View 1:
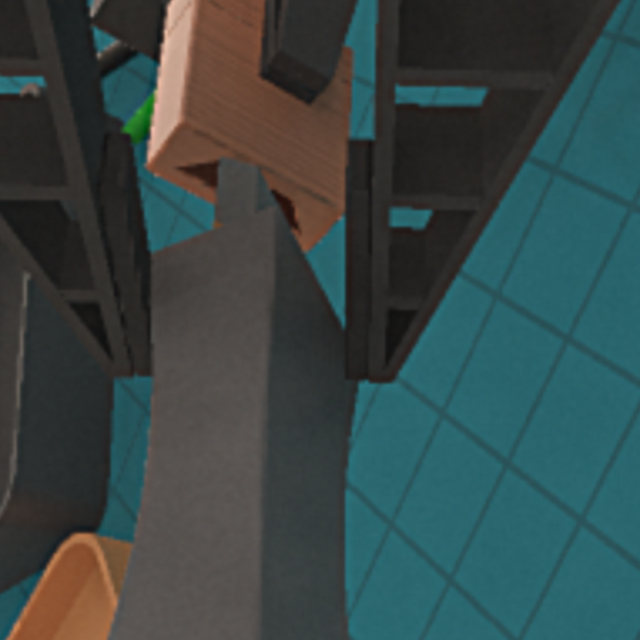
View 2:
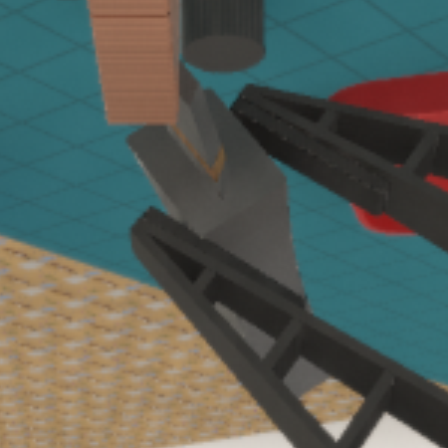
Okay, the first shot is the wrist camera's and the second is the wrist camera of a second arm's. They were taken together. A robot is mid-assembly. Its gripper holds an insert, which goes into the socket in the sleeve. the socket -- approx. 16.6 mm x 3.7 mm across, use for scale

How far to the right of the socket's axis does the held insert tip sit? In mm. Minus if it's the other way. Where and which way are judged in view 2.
3.1
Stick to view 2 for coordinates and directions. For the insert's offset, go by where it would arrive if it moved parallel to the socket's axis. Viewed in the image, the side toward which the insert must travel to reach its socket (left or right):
Left
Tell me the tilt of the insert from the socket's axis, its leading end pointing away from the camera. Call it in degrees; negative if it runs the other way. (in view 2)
6
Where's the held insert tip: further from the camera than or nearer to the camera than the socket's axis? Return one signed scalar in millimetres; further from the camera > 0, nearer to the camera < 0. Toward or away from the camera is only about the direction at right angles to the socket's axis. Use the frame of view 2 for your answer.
0.4
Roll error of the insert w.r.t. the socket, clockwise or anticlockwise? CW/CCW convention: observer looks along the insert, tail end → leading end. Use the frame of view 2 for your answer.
Clockwise
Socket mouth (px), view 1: x=247, y=192
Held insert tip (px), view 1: x=264, y=205
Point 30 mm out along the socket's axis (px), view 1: x=228, y=396
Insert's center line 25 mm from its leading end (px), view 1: x=257, y=342
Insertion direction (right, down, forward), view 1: [0.03, -0.88, 0.47]
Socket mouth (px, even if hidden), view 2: x=145, y=51
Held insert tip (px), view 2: x=171, y=66
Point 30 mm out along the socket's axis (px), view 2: x=158, y=175
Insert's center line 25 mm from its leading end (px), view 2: x=211, y=178
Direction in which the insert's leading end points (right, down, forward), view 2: [-0.19, -0.52, -0.83]
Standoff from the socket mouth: 4.2 mm
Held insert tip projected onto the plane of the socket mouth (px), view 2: x=169, y=47
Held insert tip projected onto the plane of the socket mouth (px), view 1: x=266, y=179
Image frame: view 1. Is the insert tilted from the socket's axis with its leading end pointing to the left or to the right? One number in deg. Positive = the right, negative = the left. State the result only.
-1
